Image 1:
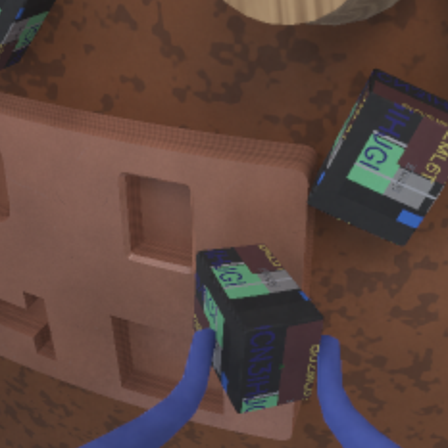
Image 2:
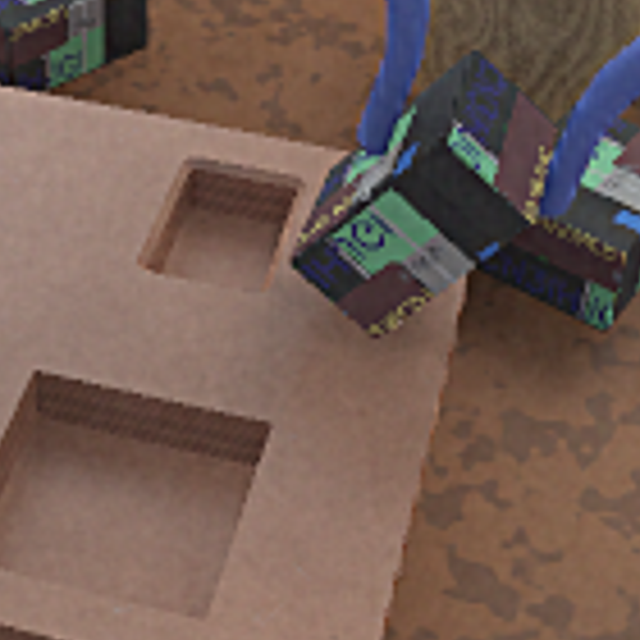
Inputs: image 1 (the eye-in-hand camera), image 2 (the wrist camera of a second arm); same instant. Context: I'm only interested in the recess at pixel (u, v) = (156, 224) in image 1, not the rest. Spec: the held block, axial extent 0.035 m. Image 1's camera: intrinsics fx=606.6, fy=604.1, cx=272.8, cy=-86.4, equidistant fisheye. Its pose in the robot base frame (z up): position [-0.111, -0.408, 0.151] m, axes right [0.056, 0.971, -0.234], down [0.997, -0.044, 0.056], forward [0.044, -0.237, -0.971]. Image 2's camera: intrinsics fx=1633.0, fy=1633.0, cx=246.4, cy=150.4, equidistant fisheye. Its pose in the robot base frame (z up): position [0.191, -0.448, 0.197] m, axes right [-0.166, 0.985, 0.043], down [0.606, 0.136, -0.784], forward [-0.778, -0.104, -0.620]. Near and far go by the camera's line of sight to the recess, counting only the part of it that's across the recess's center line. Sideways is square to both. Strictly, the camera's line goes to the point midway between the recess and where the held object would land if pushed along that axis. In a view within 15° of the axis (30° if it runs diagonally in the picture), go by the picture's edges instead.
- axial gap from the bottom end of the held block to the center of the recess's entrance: 0.0085 m
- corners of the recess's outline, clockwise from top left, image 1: (122, 175), (188, 189), (191, 270), (128, 256)
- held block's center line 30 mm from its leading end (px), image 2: (481, 149)
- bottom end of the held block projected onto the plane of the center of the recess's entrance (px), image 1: (237, 270)
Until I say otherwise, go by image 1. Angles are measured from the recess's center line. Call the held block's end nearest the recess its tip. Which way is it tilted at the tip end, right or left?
left
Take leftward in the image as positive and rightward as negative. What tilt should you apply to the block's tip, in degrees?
-30°
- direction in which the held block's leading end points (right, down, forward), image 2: [-0.62, 0.55, 0.56]
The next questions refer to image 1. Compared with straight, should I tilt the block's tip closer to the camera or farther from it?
Closer to the camera.
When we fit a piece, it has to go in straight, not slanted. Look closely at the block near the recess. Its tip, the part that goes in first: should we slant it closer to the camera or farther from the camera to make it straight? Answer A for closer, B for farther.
A
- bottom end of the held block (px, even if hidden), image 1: (228, 287)
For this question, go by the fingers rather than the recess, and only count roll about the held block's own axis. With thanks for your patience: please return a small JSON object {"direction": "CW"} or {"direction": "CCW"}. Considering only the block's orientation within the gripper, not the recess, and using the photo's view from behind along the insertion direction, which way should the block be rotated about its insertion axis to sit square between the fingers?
{"direction": "CCW"}
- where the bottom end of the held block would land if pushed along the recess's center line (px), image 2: (347, 291)
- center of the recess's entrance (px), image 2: (224, 222)
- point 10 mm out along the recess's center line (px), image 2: (226, 176)
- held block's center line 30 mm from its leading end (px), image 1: (271, 355)
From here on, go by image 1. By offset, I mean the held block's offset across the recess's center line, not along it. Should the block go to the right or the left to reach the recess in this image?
The left
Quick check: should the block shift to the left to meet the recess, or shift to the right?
It should shift to the left.
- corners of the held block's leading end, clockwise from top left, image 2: (330, 171), (408, 241), (373, 339), (288, 264)
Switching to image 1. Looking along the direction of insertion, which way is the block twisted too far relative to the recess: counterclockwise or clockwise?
clockwise
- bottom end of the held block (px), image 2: (351, 252)
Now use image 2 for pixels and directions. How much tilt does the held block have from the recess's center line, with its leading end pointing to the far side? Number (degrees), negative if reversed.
4
